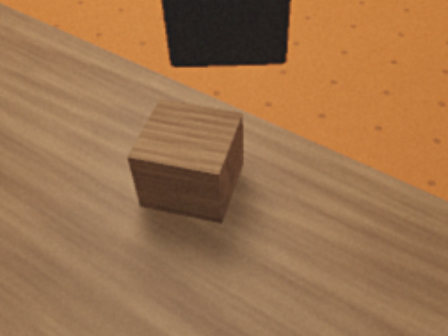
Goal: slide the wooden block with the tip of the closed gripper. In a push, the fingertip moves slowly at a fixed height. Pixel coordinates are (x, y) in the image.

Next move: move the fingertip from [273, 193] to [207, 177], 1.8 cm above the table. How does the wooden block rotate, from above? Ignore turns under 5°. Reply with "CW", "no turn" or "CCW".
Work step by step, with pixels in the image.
In the image, it goes mostly left.
The center of mass is at [190, 160].
The push's line passes below the center of mass.
Pushing left, below the center of mass, turns it clockwise.
Answer: CW
